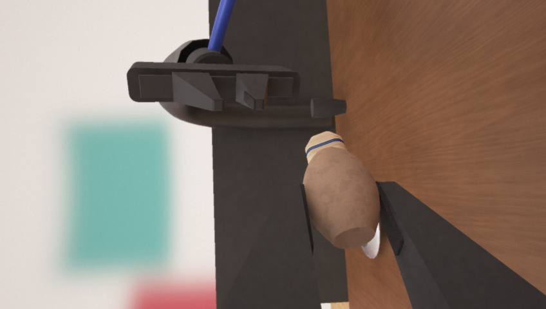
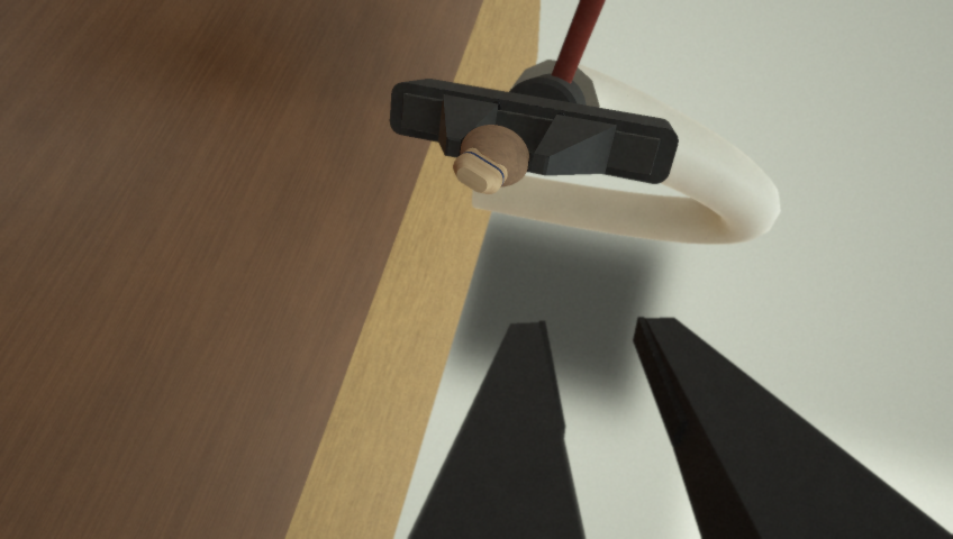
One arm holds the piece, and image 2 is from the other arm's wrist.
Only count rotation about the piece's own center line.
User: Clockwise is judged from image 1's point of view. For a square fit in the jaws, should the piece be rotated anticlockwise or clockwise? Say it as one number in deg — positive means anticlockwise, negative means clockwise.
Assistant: -21.3
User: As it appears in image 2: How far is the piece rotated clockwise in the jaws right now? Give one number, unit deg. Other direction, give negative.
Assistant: 21.3
